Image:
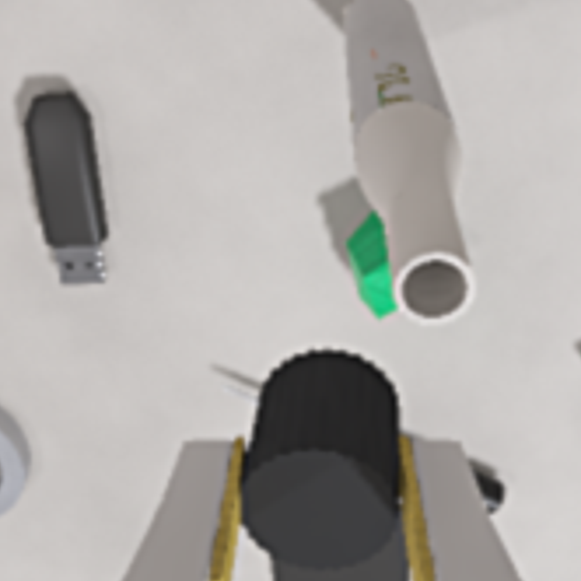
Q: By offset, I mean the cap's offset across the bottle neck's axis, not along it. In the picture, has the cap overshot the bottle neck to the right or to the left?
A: It has overshot to the left.

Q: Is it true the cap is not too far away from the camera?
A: No

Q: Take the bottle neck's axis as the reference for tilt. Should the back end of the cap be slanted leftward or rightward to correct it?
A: It should be slanted rightward.

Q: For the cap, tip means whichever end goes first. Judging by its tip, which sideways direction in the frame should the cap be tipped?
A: Left

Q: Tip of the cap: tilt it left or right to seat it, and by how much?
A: Left by 4°
